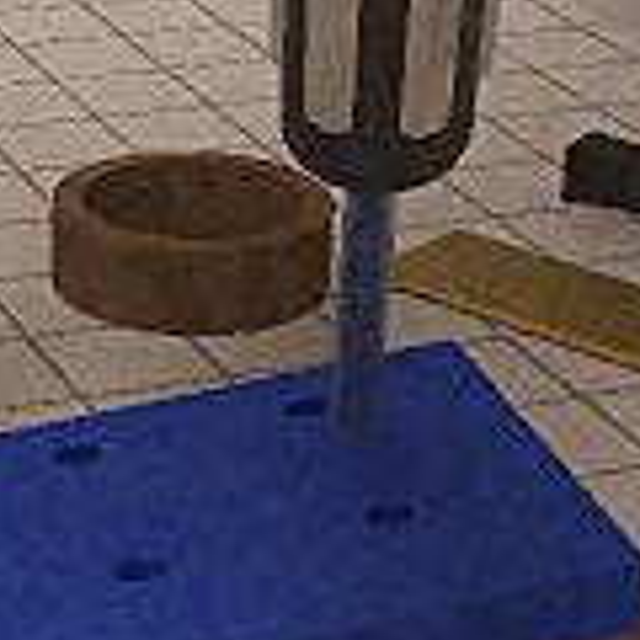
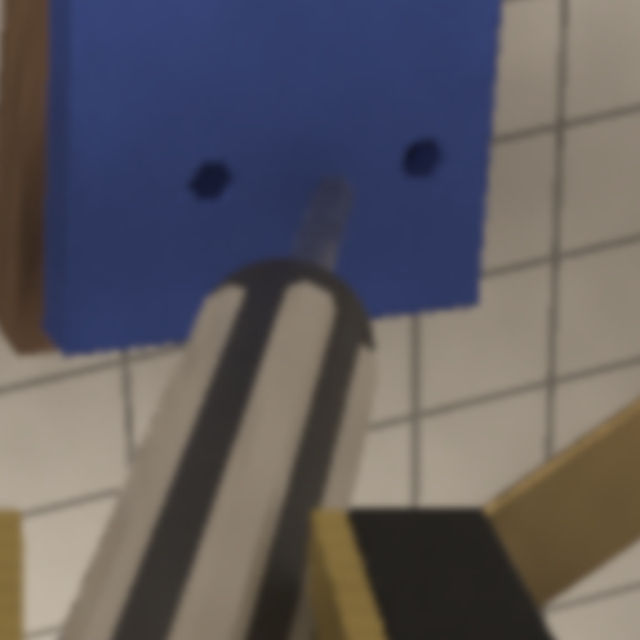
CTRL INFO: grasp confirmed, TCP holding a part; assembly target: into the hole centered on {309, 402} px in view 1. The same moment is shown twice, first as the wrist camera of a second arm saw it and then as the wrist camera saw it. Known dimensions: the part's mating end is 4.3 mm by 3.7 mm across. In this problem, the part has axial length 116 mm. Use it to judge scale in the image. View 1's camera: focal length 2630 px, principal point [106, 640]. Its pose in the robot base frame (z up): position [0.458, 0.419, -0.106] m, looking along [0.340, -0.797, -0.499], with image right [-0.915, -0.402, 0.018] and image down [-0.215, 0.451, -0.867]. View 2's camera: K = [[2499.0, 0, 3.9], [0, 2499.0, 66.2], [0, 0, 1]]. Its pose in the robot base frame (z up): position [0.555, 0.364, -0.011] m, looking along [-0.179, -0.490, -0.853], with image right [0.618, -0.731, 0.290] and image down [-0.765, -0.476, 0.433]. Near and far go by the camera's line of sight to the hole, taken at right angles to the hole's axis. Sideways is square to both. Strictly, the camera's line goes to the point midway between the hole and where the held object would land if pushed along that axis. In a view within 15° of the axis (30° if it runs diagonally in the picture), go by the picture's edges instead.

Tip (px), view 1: [355, 419]
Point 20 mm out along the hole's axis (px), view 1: [293, 203]
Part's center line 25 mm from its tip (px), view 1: [367, 249]
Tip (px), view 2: [333, 193]
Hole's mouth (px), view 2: [423, 160]
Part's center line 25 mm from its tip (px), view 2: [306, 276]
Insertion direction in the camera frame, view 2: [-0.29, -0.31, 0.90]
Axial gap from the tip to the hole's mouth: 3.4 mm
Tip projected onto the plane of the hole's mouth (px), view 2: [319, 181]
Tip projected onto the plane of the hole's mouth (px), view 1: [357, 452]

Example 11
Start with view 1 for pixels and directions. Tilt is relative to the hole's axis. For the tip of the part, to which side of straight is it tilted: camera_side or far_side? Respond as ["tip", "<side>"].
["tip", "far_side"]

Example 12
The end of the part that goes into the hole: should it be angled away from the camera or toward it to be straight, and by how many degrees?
Toward the camera, 30°

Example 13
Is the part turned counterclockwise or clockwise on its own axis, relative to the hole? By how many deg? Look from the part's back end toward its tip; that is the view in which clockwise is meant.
Can't tell exactly from this view: somewhere between 6 deg clockwise and 23 deg counterclockwise. A closer look or another angle would help.

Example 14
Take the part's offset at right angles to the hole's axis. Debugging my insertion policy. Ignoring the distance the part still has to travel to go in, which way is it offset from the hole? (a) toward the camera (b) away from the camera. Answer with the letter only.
a

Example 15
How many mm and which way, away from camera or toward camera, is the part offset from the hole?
10.6 mm toward the camera.

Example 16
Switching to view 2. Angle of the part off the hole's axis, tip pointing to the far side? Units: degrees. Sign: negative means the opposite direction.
26

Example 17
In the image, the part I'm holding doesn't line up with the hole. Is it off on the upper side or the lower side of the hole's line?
lower

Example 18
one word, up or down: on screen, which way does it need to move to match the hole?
up
